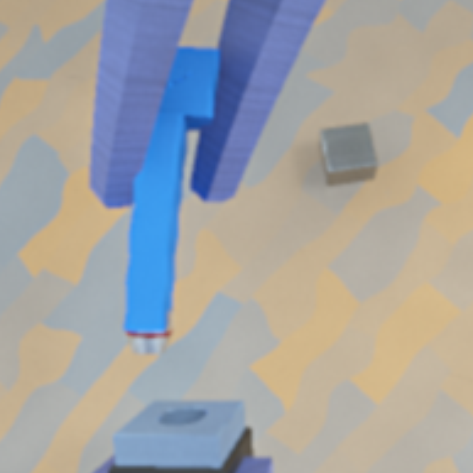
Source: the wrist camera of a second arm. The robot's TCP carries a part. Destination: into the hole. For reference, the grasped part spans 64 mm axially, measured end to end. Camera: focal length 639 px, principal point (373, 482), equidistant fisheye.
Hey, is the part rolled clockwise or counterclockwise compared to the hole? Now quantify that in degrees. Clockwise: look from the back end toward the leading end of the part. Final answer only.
counterclockwise, 13°

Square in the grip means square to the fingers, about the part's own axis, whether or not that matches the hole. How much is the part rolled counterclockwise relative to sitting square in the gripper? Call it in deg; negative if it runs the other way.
-32

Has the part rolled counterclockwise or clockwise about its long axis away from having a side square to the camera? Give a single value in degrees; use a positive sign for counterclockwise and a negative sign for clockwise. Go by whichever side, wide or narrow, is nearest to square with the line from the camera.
-6

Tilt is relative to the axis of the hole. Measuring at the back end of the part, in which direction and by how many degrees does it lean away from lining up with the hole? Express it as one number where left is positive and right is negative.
-5°

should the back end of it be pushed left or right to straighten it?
left

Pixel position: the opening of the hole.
(182, 415)

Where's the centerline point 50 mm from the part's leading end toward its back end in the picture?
(167, 121)

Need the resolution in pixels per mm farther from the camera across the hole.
1.2

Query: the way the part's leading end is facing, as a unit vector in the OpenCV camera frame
[-0.12, 0.93, 0.36]

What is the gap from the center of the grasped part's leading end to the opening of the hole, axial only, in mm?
15.8 mm

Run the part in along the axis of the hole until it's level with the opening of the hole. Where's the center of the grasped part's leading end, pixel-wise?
(153, 418)

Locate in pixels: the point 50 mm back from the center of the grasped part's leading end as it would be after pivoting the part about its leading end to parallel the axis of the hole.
(145, 122)
